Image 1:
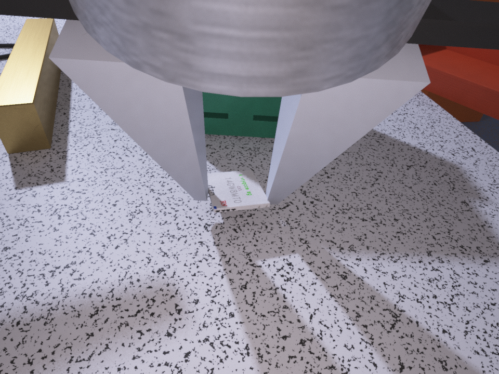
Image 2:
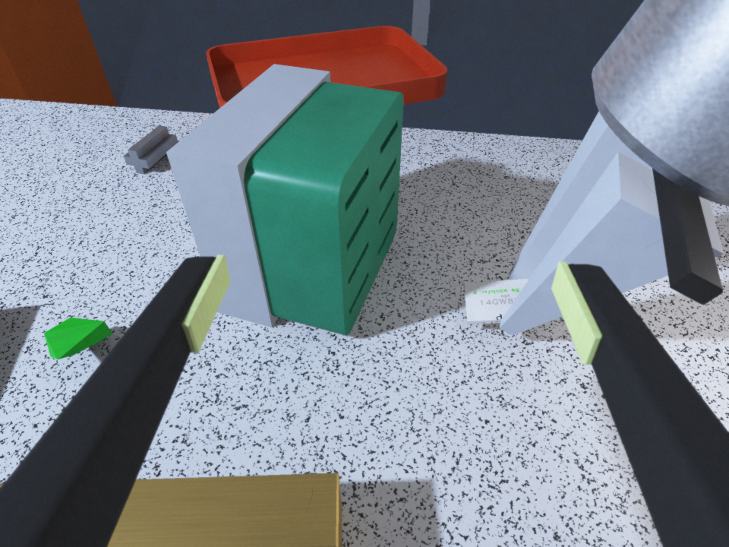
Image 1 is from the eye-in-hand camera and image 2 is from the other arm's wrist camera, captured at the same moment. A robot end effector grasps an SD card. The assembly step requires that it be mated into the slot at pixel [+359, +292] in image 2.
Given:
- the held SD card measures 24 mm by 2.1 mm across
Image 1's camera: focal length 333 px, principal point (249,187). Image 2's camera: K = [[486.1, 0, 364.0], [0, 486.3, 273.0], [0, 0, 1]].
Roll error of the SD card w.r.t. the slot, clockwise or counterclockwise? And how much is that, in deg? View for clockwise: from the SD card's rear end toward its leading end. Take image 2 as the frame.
0.0°

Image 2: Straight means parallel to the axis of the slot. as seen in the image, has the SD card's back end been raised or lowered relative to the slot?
it's been raised.

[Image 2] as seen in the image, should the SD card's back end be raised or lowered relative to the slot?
it should be lowered.

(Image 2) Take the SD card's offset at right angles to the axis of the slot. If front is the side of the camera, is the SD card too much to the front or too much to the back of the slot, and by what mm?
Too much to the back, 15 mm.

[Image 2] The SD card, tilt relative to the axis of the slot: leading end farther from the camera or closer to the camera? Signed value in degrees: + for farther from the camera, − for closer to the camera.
-1.5

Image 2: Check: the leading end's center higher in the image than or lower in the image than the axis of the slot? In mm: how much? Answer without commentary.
higher, 7 mm

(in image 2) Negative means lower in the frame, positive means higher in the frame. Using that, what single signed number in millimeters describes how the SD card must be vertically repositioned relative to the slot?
-7 mm
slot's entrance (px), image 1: (206,115)
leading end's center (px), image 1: (228,173)
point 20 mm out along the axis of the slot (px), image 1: (202,132)
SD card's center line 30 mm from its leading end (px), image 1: (241,205)
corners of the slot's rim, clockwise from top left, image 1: (184,111), (228,113), (228,119), (184,116)
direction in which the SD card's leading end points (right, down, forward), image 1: [-0.25, -0.49, 0.84]
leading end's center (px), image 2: (465,303)
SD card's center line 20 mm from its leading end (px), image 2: (511,300)
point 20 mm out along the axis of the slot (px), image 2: (402,303)
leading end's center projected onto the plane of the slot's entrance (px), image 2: (370,280)
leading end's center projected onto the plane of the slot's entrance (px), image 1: (232,126)

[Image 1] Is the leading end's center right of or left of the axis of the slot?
right

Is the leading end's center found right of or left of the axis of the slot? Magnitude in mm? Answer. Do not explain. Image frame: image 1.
right, 16 mm
